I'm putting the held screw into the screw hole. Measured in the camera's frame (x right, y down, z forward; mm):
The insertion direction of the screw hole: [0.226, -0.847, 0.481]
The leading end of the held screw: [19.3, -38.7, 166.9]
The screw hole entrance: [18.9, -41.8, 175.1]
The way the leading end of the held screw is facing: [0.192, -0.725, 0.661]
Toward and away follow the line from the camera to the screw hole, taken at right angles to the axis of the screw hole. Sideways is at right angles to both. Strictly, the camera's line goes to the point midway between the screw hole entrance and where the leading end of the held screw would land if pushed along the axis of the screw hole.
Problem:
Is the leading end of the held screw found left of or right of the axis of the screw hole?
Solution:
Right
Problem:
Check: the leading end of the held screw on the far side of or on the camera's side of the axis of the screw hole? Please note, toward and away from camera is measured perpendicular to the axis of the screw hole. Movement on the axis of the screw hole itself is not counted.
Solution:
Camera's side
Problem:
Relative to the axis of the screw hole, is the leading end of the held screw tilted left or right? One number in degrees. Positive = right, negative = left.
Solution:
-0.9
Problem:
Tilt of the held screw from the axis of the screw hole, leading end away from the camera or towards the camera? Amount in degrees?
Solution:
Away, 12.6°
